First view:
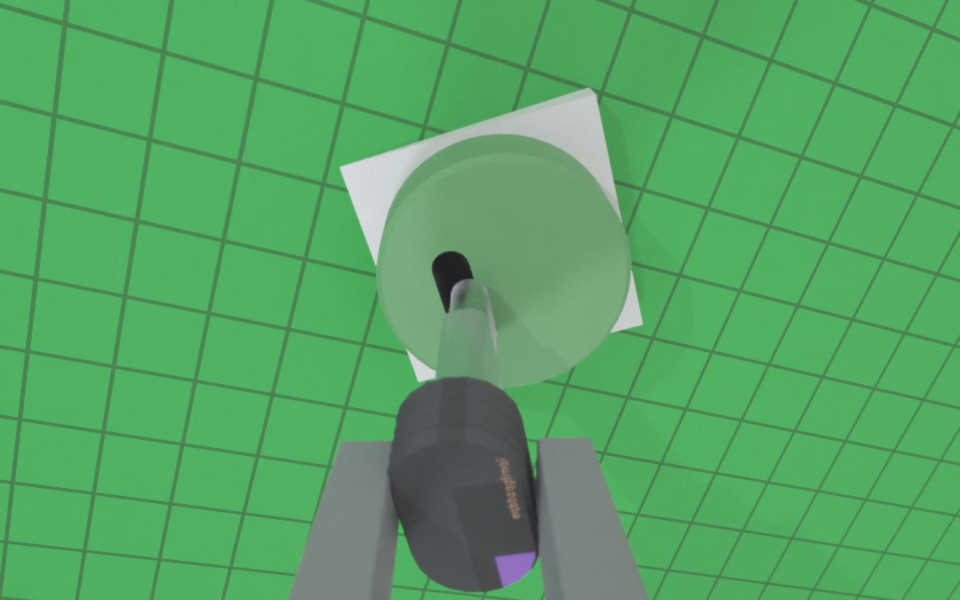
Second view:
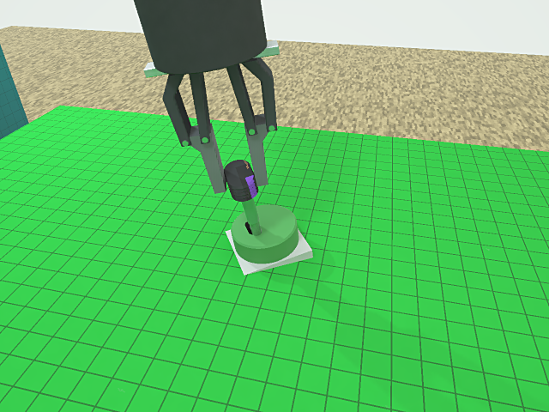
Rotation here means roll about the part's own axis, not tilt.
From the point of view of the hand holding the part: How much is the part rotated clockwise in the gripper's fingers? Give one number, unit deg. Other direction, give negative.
-11

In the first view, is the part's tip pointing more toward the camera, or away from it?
away

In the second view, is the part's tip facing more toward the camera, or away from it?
away

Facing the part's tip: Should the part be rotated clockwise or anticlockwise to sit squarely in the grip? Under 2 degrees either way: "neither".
anticlockwise

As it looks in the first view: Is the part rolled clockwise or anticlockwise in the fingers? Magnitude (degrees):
11 degrees anticlockwise
